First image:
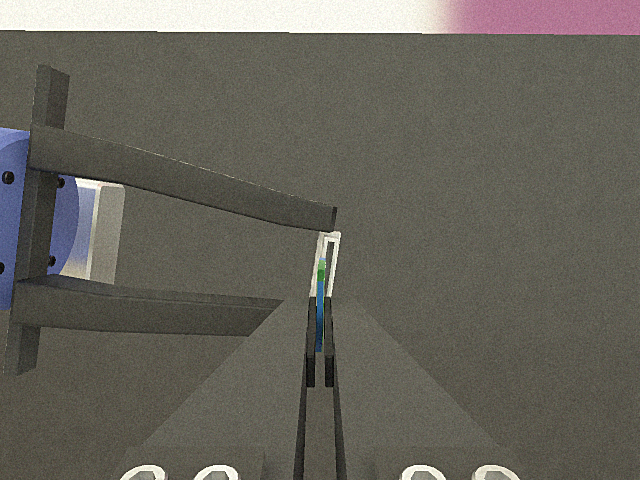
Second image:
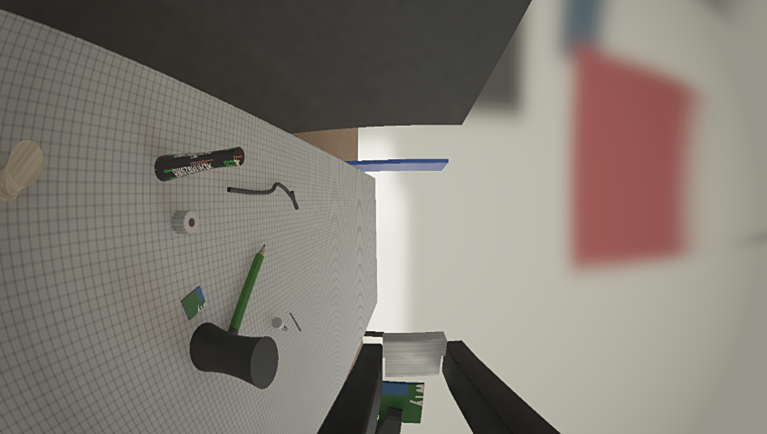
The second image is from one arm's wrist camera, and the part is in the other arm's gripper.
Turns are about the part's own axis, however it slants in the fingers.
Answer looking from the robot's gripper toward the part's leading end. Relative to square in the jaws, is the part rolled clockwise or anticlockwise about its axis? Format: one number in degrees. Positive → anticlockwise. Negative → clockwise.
-1.7

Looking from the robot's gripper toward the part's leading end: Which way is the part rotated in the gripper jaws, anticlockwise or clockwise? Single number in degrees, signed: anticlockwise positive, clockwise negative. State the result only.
-1.7
